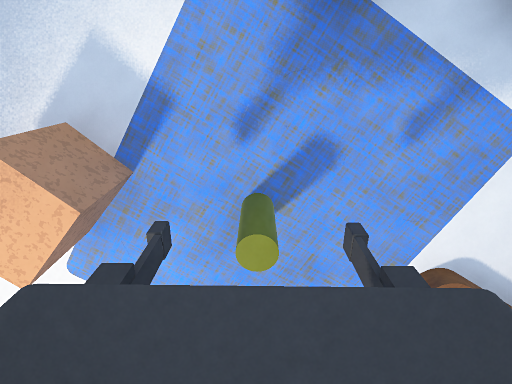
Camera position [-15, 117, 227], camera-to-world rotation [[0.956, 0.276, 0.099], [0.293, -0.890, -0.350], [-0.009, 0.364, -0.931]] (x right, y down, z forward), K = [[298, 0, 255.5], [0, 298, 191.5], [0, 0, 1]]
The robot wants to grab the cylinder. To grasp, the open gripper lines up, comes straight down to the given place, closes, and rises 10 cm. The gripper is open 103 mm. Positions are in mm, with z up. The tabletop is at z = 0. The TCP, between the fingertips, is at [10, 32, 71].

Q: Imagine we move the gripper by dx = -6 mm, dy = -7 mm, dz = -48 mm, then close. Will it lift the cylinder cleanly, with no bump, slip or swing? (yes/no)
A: yes

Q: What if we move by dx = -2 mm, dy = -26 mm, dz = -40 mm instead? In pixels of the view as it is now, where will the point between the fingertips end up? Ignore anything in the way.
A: [244, 236]

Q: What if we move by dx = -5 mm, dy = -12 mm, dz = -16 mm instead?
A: [245, 235]

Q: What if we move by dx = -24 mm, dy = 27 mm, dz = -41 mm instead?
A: [235, 162]

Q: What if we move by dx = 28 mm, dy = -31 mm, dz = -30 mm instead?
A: [281, 259]
